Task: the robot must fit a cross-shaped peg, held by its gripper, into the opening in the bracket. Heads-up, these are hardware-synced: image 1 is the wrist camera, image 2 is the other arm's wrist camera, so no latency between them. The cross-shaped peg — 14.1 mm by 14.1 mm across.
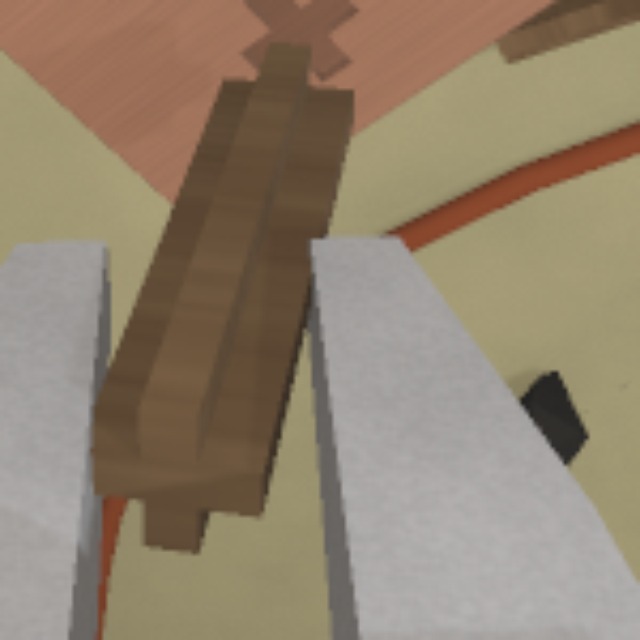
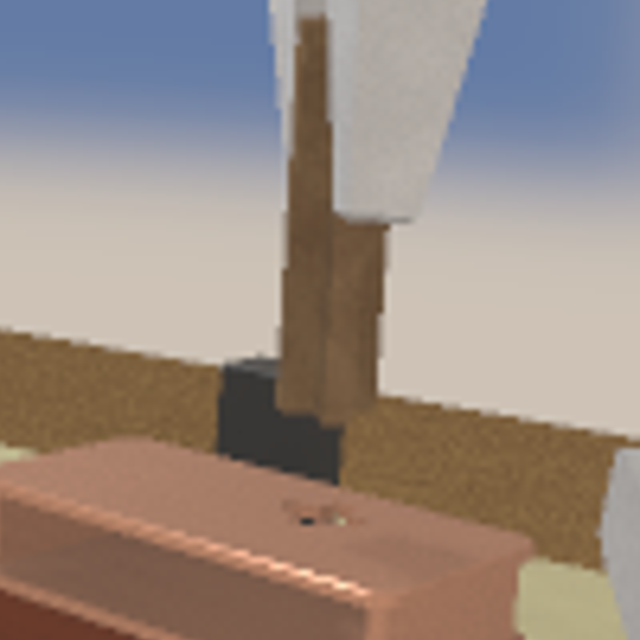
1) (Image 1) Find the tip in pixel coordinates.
(288, 101)
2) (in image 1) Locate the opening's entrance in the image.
(299, 32)
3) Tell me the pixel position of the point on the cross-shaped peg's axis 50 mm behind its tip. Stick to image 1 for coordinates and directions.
(191, 414)
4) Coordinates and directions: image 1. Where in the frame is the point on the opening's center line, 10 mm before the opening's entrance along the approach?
(298, 79)
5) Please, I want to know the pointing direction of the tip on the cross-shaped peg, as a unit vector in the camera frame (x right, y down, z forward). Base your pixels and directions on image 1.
[0.20, -0.51, 0.84]
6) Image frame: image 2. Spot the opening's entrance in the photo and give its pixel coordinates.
(323, 513)
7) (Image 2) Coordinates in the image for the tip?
(325, 407)
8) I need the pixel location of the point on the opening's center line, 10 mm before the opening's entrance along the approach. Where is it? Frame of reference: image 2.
(328, 449)
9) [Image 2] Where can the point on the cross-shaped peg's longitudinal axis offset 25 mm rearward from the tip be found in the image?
(335, 245)
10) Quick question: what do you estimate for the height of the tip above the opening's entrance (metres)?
0.0167 m
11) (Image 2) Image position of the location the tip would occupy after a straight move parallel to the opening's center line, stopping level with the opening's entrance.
(315, 515)
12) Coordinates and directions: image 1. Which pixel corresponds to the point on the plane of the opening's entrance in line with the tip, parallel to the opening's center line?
(289, 22)
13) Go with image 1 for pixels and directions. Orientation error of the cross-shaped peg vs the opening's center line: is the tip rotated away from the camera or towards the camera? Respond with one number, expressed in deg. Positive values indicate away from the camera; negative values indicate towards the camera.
3.5
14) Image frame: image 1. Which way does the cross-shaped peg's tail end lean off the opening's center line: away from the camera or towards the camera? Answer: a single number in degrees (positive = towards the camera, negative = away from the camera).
3.5
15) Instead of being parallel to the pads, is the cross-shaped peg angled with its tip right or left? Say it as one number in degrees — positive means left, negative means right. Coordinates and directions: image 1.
-12.0
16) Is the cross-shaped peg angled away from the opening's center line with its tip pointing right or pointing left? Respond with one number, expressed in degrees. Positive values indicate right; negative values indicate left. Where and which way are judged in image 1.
8.4
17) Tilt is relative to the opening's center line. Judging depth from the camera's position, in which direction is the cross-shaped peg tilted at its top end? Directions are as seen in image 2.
Toward the camera's position
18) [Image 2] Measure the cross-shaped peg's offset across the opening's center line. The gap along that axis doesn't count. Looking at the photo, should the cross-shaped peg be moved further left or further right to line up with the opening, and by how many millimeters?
Further right, 1.0 mm
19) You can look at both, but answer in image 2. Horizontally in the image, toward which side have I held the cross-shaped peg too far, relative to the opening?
The left.
